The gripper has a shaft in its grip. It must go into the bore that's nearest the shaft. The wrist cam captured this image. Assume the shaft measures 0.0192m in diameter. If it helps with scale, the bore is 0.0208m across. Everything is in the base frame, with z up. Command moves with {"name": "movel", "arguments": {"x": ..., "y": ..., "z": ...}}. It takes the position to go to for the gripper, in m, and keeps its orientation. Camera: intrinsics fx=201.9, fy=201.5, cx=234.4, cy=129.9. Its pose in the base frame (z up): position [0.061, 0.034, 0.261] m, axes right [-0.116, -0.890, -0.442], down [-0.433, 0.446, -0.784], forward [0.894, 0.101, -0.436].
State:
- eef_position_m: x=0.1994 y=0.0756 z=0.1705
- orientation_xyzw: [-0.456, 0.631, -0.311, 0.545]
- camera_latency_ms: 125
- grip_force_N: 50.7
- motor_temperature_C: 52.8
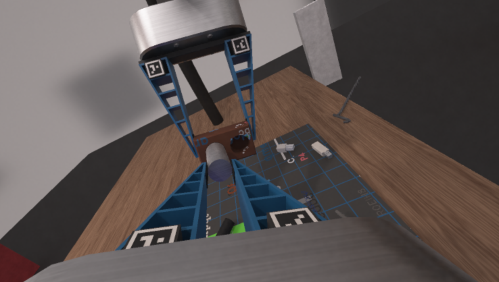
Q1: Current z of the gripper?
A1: 0.1705 m
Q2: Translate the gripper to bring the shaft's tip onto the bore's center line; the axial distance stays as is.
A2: {"name": "movel", "arguments": {"x": 0.1988, "y": 0.0765, "z": 0.1682}}
